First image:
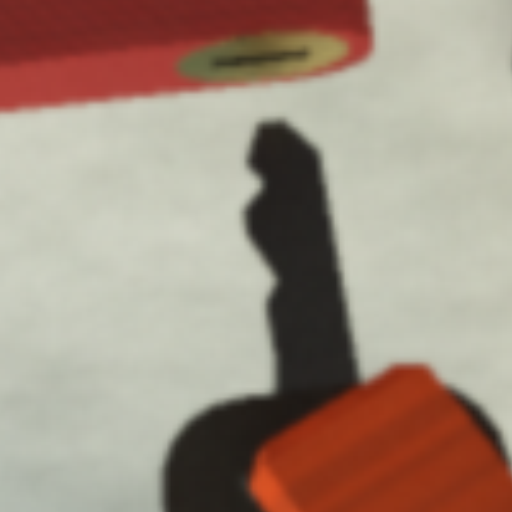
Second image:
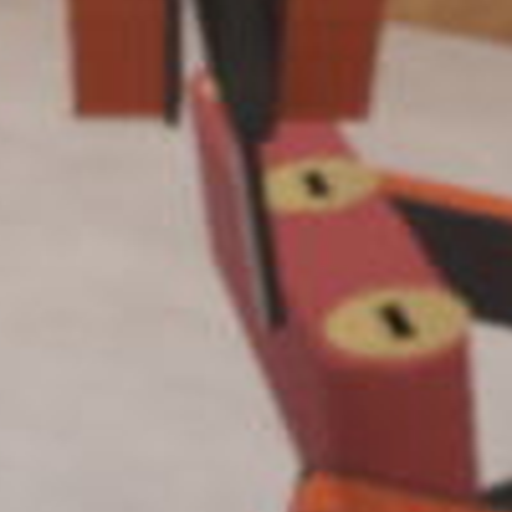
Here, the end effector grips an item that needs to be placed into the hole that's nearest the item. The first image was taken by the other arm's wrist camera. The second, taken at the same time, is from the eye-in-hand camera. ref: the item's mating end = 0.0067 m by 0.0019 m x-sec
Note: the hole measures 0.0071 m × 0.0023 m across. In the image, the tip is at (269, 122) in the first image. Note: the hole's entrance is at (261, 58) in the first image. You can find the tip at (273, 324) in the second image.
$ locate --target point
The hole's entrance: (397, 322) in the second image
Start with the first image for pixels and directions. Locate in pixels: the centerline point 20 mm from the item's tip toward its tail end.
(312, 370)
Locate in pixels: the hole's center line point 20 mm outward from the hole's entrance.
(291, 320)
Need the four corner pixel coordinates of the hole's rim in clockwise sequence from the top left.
(212, 59), (310, 48), (310, 56), (213, 67)
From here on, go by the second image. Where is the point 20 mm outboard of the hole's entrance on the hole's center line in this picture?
(377, 116)
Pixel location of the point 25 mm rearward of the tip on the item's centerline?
(233, 70)
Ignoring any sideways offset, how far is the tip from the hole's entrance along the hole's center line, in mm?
2.4 mm
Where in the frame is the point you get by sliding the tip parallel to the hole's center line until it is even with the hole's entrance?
(276, 347)
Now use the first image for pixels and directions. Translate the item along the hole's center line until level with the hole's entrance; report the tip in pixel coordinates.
(266, 94)
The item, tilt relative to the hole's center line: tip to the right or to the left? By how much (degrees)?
Left, 3.0°
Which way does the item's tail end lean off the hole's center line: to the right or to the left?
Right
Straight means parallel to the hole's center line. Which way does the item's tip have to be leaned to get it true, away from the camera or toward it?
Away
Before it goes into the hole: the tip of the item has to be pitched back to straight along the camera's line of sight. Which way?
Away from the lens
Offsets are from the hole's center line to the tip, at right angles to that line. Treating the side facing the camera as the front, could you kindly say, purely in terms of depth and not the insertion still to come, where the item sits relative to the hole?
Behind it
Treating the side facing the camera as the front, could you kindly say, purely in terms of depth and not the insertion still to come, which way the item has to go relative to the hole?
Toward the front
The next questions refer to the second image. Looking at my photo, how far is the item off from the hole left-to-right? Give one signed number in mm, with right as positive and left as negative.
-10.8 mm
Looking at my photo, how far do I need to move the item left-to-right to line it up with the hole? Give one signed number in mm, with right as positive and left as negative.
+10.8 mm
